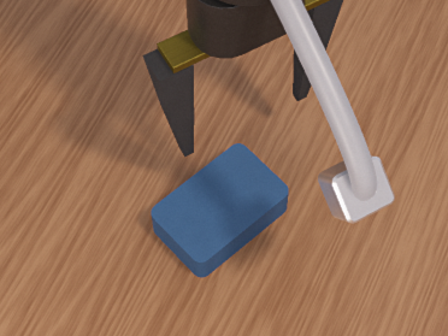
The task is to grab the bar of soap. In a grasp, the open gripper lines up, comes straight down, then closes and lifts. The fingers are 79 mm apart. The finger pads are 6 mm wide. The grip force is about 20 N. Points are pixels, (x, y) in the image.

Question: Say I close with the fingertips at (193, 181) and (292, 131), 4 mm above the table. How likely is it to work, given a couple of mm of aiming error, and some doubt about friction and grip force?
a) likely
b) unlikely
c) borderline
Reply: b
